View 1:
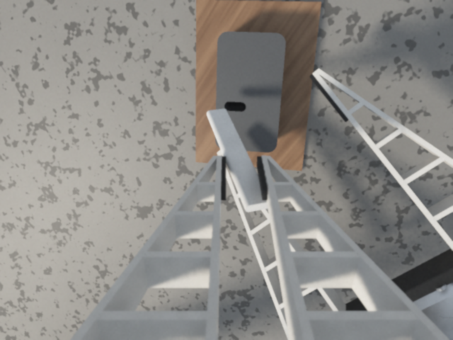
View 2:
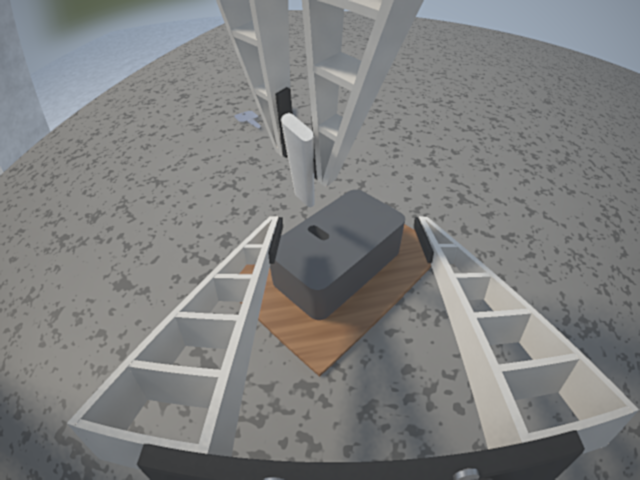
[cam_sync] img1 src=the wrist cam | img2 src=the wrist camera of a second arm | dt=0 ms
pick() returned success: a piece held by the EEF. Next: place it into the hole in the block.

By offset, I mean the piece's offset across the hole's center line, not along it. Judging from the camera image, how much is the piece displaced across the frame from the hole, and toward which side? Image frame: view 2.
6 mm toward the left
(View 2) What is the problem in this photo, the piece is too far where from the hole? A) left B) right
A
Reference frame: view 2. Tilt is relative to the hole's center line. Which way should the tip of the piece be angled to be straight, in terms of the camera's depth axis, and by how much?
Toward the camera, 34°
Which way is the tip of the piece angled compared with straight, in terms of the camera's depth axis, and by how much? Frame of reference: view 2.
Away from the camera, 34°
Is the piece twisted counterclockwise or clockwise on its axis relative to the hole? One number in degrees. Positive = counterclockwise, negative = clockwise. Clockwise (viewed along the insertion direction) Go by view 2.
1
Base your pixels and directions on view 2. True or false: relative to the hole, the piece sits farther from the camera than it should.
True
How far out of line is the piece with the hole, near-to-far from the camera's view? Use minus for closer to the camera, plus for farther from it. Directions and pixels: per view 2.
+5 mm
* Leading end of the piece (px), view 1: (216, 112)
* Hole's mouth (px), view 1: (235, 106)
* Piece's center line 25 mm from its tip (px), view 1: (228, 139)
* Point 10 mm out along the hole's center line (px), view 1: (232, 109)
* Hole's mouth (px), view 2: (318, 232)
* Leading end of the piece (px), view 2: (304, 198)
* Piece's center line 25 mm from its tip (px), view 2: (302, 179)
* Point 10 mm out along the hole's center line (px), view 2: (318, 217)
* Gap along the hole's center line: 18 mm
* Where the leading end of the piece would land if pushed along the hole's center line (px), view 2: (306, 226)
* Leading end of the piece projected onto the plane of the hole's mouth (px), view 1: (222, 107)
